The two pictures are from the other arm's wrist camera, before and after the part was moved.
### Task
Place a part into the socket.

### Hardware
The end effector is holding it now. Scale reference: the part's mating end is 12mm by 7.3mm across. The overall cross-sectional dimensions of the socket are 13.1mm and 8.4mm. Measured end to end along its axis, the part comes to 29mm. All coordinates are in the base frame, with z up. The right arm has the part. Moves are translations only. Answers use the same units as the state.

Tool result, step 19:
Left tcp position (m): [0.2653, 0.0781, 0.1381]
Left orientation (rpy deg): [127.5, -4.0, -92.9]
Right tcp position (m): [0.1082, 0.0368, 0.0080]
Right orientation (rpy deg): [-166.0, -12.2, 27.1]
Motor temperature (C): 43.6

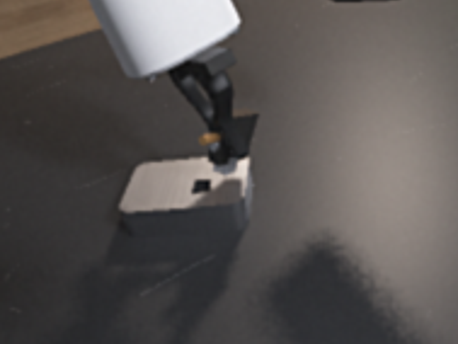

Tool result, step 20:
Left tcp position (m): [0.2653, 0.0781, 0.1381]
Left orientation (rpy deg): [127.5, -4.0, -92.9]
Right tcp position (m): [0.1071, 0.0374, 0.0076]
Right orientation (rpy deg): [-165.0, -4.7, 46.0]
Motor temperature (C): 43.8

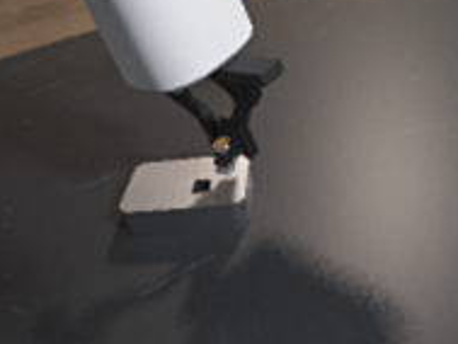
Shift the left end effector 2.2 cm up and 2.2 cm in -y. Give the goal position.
[0.2653, 0.0561, 0.1601]
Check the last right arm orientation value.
[-165.0, -4.7, 46.0]
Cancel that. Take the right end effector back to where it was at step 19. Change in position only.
[0.0011, -0.0006, 0.0004]
